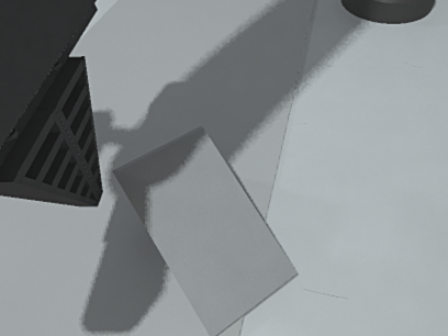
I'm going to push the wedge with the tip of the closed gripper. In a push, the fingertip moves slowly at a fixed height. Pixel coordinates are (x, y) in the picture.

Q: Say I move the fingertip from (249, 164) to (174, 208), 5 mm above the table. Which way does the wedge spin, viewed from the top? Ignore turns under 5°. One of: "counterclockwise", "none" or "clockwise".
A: counterclockwise
